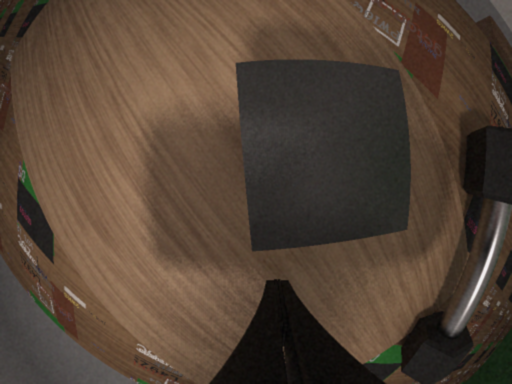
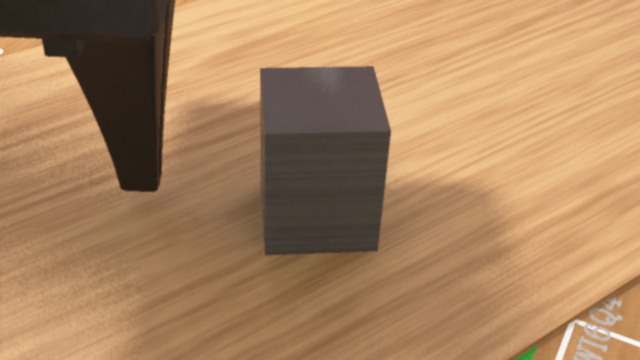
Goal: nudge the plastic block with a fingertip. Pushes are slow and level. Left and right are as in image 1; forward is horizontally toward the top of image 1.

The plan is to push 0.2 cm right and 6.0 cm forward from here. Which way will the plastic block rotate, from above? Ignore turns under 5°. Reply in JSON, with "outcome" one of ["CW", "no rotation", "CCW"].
{"outcome": "CW"}
